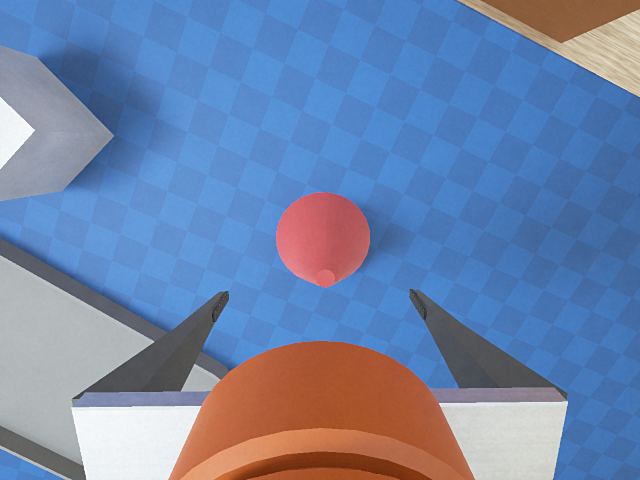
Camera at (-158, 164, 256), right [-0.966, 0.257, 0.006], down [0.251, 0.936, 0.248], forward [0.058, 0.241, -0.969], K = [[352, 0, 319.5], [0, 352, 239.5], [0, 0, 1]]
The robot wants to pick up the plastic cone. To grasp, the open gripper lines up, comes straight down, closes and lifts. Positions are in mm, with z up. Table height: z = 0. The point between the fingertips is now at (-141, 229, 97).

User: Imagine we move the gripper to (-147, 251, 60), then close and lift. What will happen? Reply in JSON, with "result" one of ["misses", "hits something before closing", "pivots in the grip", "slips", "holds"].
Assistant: {"result": "misses"}
